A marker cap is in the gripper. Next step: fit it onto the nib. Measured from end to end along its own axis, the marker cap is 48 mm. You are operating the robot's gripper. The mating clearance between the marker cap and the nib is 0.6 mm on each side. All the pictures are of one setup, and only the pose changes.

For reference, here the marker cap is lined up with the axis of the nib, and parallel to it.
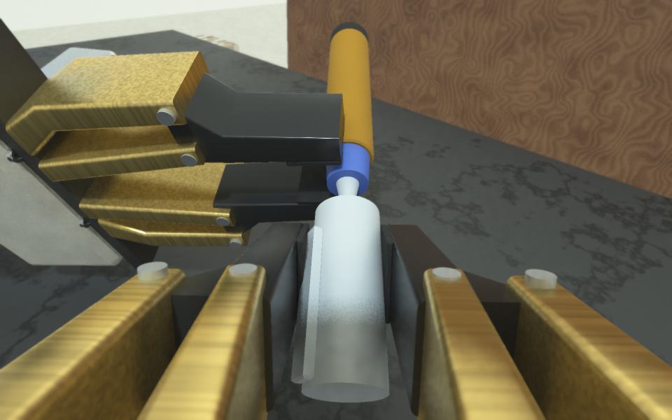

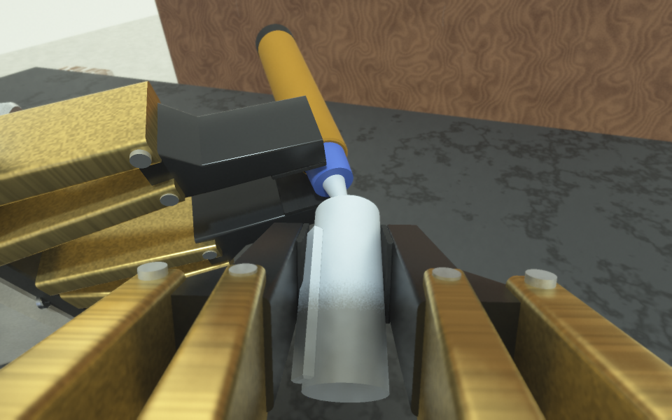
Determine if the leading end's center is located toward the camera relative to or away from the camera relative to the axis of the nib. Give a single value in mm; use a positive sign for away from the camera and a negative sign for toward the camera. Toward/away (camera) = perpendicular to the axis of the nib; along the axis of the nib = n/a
0.0

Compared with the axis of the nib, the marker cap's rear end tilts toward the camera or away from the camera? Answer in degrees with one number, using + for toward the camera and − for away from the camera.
6
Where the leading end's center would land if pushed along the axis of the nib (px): (341, 200)
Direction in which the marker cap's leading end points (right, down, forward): [0.03, -0.79, 0.61]

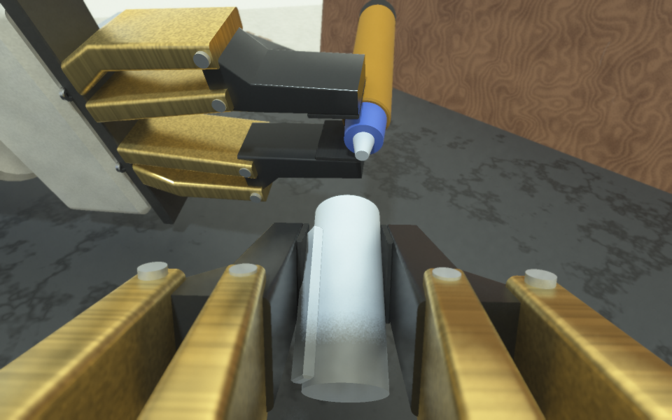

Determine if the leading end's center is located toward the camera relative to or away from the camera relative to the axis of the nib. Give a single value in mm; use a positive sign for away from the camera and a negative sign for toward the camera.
4.2

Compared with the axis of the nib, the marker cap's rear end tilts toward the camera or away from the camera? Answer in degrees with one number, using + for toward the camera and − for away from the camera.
0
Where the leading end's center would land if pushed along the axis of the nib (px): (353, 164)
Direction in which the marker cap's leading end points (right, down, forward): [0.03, -0.79, 0.61]

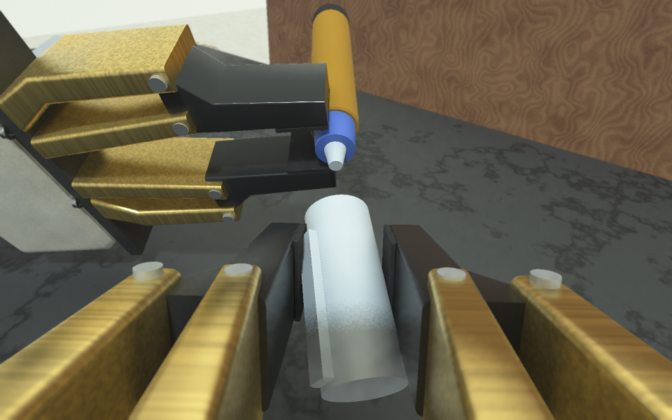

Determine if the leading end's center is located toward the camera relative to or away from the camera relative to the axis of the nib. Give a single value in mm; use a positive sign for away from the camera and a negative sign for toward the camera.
3.6

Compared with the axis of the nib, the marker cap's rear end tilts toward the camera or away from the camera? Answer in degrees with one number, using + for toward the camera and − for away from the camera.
1
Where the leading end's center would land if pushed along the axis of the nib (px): (335, 173)
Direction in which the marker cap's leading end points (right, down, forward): [-0.13, -0.77, 0.63]
